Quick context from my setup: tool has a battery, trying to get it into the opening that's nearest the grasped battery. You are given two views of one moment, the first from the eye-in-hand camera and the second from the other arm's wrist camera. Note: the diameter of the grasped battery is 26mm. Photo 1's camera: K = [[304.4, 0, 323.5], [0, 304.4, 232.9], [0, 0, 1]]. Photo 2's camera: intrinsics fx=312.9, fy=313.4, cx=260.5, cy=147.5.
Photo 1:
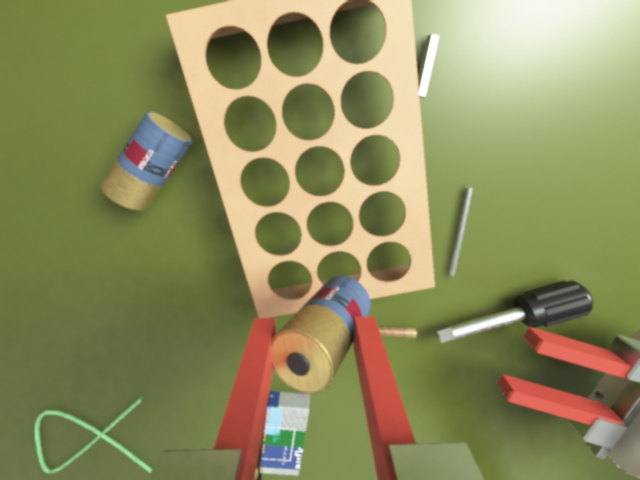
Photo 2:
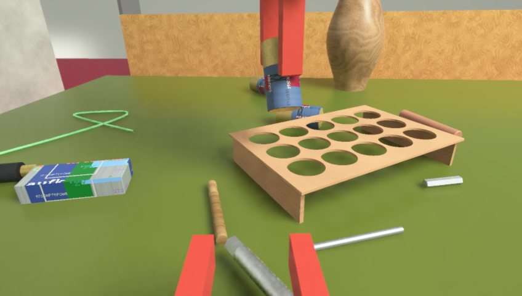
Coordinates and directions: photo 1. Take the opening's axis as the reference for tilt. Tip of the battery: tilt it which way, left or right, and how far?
23.9° to the left
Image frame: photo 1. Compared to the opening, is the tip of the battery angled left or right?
Right.
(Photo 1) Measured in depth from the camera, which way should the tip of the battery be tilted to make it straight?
Toward the camera
